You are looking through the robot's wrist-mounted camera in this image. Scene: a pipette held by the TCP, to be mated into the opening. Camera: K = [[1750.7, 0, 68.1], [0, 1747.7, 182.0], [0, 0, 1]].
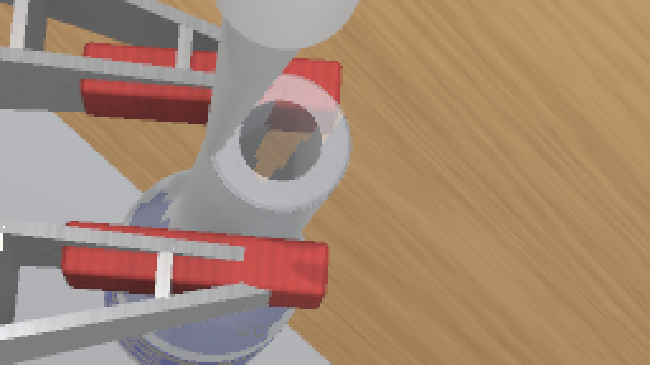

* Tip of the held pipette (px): (211, 148)
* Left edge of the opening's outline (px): (239, 140)
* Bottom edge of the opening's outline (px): (281, 181)
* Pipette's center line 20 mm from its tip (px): (237, 87)
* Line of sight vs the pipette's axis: 15°
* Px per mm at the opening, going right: 9.7
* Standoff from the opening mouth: 22.0 mm
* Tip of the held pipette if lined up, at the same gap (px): (314, 81)
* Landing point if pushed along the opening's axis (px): (189, 199)
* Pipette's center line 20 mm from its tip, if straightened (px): (237, 87)

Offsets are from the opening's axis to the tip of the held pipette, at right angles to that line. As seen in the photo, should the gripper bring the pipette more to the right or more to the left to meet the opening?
It should bring it more to the right.

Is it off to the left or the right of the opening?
left

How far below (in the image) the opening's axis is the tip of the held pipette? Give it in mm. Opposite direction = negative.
6.2

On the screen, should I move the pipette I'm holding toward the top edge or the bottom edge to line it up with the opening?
top

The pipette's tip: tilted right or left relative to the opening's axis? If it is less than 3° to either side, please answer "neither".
neither
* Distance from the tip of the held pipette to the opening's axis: 11.3 mm
